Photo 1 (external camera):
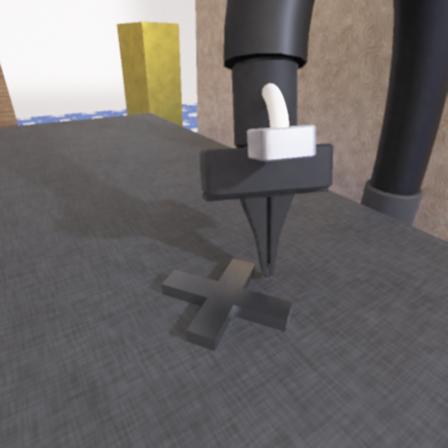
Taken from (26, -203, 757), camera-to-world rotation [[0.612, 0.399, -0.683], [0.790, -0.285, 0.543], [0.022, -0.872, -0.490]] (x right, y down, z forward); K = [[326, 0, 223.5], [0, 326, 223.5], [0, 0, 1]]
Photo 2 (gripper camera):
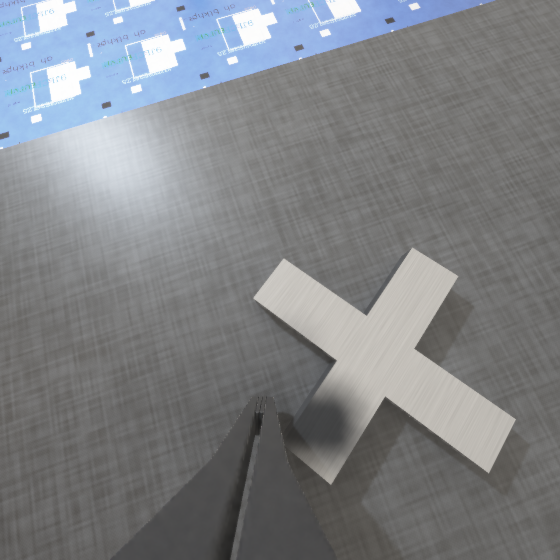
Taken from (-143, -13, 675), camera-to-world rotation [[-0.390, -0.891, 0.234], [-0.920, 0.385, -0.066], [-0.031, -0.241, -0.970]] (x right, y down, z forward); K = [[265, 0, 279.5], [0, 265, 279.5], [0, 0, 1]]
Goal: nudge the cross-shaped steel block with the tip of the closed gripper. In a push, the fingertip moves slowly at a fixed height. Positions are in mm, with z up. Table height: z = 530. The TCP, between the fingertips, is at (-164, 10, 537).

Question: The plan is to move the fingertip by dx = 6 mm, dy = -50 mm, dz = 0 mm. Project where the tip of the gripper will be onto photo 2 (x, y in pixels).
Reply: (350, 351)

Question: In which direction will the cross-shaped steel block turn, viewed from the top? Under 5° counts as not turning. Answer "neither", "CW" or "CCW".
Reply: neither
